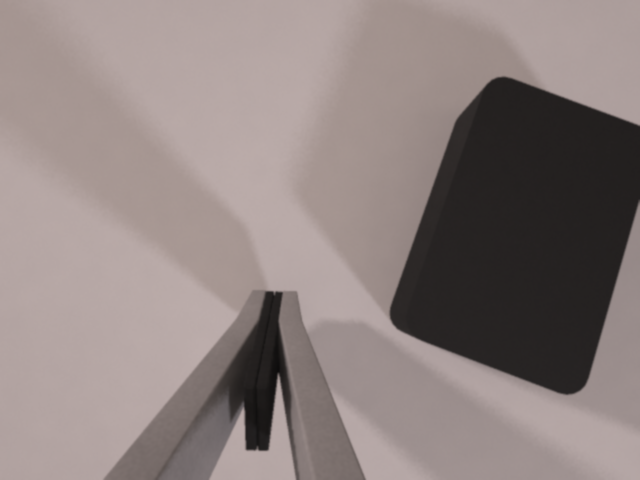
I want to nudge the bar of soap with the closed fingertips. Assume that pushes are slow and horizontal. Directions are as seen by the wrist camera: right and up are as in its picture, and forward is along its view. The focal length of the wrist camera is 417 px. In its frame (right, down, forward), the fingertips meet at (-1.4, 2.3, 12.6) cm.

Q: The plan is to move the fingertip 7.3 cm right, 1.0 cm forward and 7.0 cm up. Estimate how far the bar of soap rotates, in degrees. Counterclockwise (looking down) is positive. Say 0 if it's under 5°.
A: -17
